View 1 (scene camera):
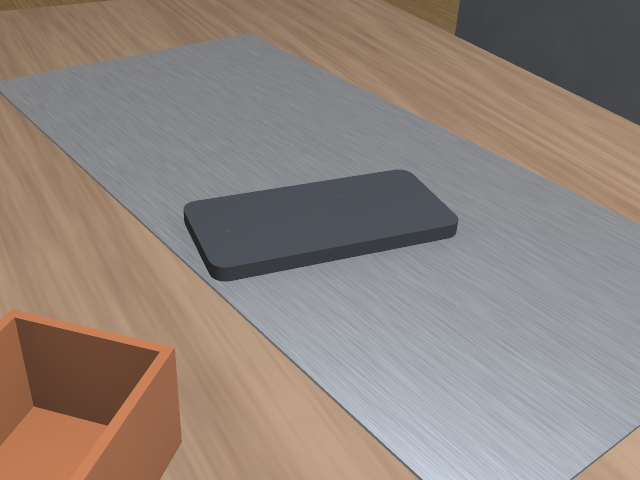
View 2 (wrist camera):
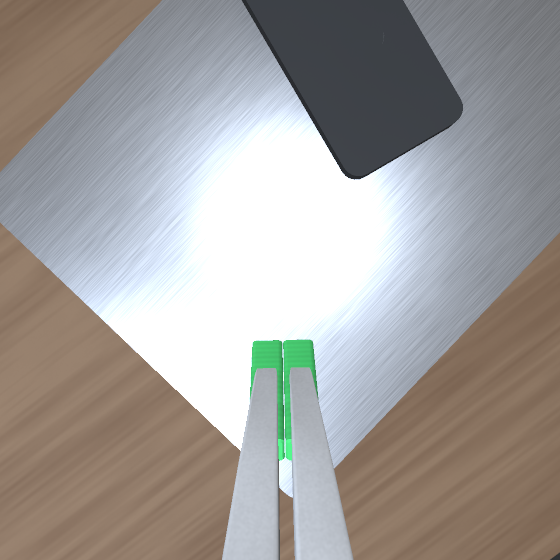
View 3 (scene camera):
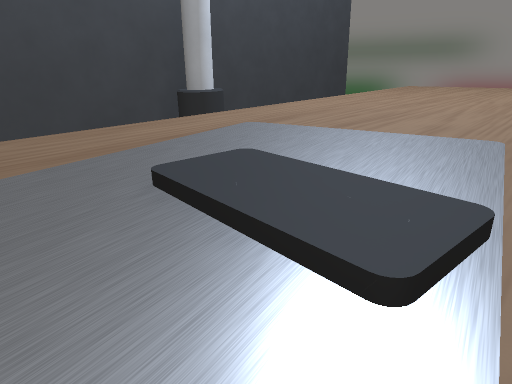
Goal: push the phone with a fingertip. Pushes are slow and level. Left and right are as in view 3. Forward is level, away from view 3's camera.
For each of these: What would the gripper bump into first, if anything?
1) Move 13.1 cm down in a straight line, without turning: The table
